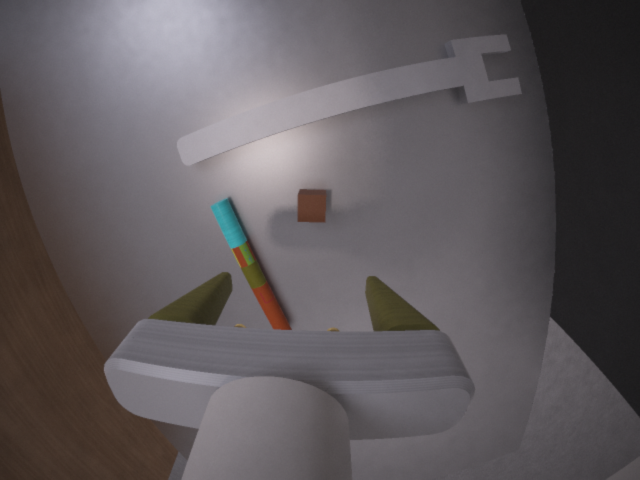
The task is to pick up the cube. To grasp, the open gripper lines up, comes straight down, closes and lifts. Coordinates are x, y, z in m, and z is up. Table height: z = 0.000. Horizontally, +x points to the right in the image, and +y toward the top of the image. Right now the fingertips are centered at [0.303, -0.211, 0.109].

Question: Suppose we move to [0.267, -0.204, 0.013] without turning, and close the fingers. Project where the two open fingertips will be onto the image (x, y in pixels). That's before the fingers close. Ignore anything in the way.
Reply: [220, 220] and [306, 221]

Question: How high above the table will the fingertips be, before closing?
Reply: 0.013 m

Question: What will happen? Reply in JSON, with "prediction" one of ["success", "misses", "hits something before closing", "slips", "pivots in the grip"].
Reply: {"prediction": "hits something before closing"}
